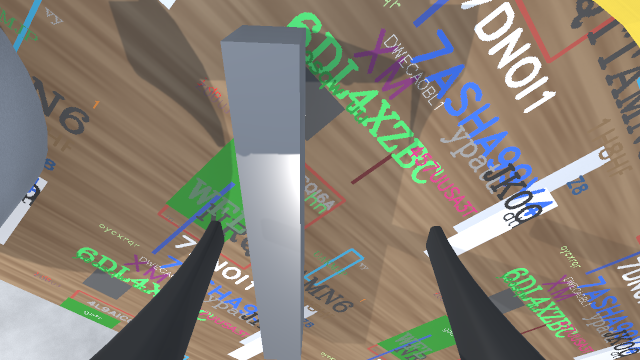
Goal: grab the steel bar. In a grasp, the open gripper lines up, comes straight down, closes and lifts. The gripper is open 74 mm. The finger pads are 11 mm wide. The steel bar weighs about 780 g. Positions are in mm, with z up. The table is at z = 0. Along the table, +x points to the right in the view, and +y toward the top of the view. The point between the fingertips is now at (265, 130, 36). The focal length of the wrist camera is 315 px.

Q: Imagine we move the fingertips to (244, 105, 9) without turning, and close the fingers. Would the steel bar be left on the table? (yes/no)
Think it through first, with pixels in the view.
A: Open fingertips: (205, 228) and (359, 232)
Their height above the table: 9 mm
Way in: clear.
The fingers overlap it by 18 mm from their tips.
Width at the pads: 21 mm
Once gripped, the pads press on it head-on.
Weight: about 780 g
Center of mass: (279, 237), 0 mm horizontally from the middle of where it's gripped
The pads can hold that.
Answer: no

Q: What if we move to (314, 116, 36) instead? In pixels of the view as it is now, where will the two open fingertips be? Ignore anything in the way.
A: (356, 261) and (550, 266)
